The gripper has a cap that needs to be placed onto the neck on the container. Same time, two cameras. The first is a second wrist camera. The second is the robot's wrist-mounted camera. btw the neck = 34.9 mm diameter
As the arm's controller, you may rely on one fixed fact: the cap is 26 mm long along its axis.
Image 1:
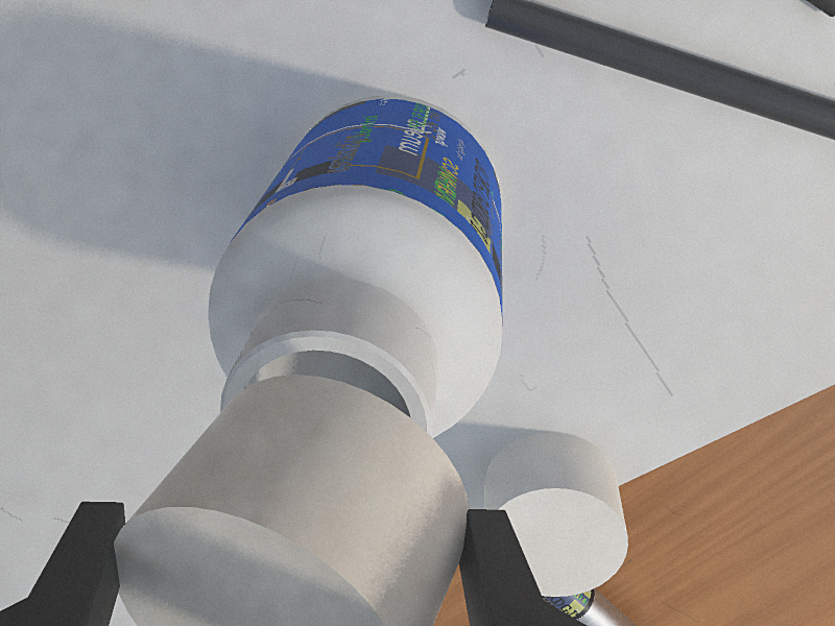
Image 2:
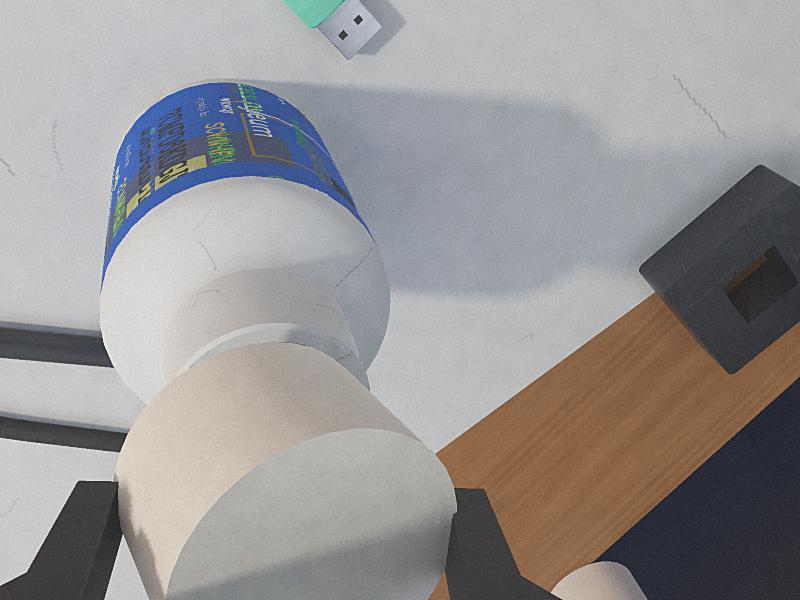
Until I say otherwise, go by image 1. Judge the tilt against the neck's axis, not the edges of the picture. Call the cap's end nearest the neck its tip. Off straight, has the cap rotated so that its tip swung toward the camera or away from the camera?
Toward the camera
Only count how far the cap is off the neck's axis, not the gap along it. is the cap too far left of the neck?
no
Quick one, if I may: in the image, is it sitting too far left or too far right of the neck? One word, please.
right
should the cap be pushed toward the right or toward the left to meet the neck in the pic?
toward the left
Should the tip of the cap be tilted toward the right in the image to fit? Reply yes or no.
no
